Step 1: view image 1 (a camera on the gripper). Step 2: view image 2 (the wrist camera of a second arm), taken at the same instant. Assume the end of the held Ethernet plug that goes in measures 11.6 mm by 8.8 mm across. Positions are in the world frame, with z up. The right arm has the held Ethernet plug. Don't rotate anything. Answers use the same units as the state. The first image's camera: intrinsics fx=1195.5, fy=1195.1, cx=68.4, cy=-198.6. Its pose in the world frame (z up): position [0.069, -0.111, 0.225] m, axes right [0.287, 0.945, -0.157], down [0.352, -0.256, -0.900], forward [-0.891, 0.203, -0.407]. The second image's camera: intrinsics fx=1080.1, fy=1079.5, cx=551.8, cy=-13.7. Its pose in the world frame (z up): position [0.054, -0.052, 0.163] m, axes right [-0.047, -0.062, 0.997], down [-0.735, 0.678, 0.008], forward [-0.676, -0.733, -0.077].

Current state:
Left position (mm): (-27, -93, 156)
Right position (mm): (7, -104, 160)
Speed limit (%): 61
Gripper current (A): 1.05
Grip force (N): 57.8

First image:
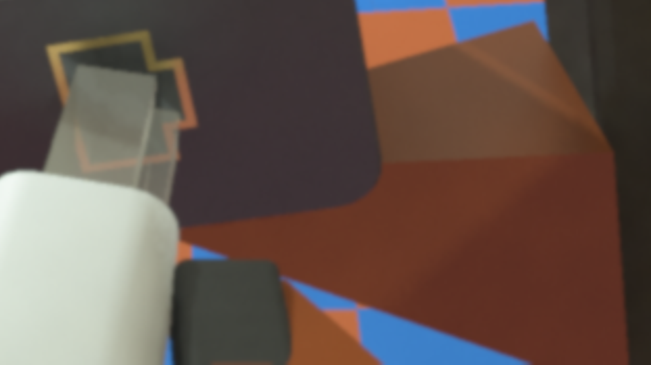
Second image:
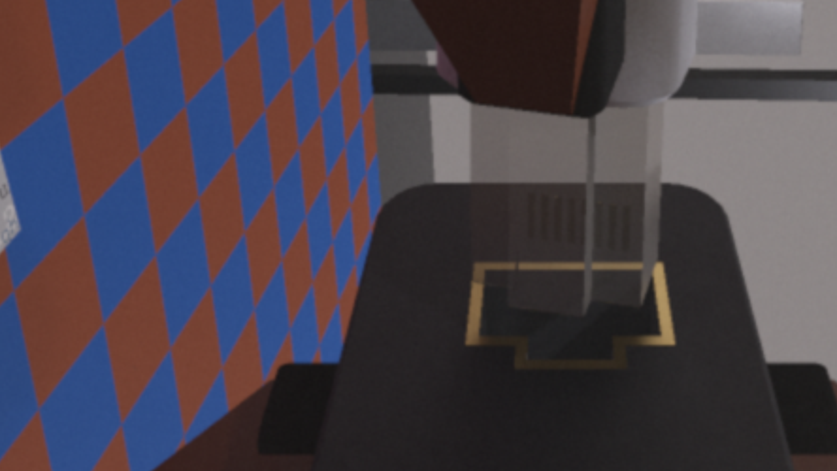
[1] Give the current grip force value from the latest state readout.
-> 57.8 N
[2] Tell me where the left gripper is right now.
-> (-27, -93, 156)
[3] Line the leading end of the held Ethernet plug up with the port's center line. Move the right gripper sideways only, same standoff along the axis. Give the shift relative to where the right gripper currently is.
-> (0, 0, 0)
